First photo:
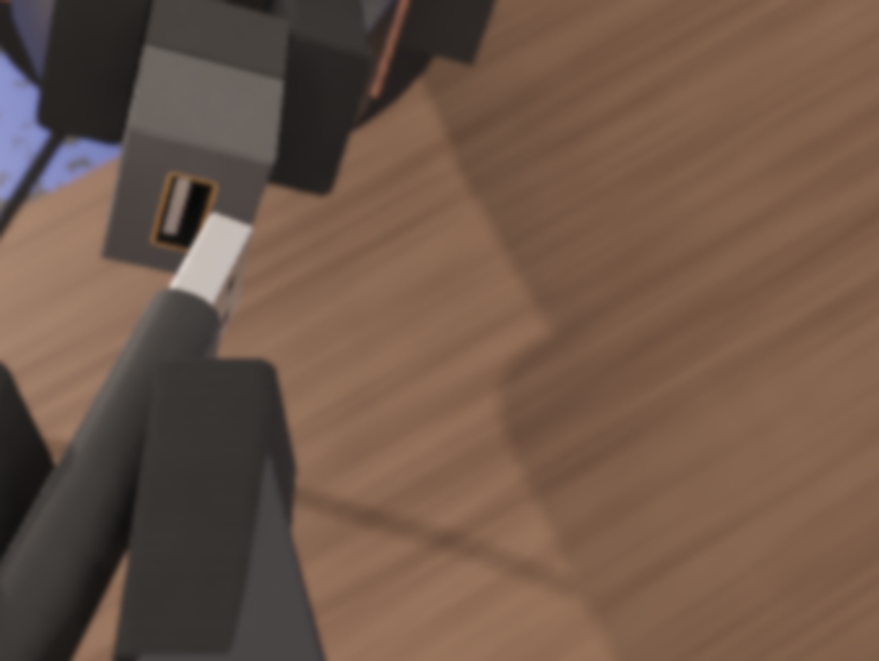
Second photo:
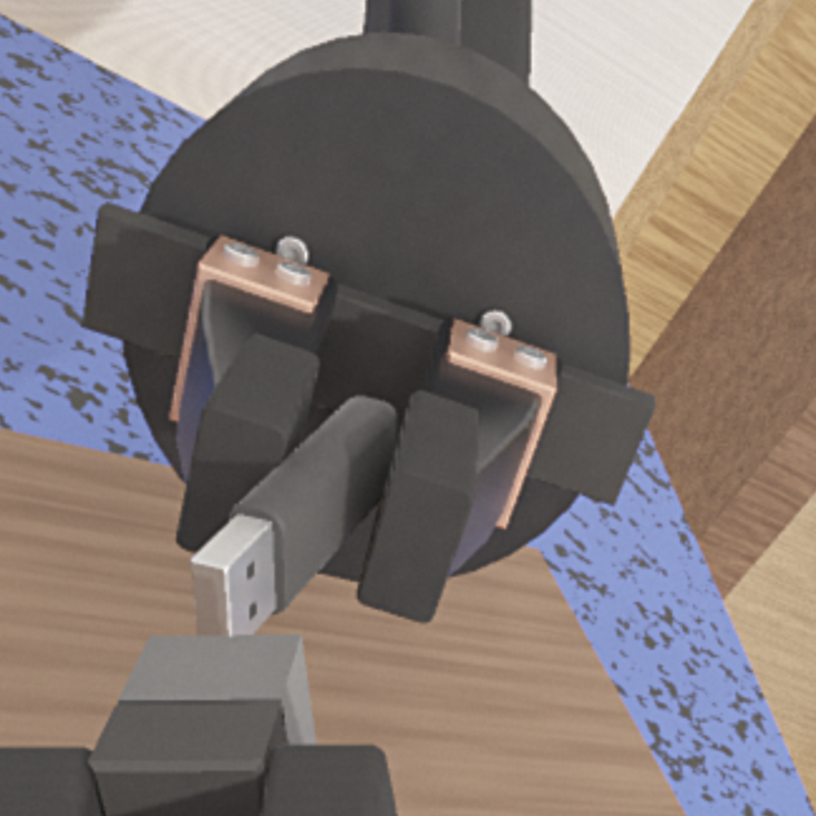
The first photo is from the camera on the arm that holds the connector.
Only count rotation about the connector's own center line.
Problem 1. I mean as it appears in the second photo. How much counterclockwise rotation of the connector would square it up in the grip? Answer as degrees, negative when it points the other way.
-15
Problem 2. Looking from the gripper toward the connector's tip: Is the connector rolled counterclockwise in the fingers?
no
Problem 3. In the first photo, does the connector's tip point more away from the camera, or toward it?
away
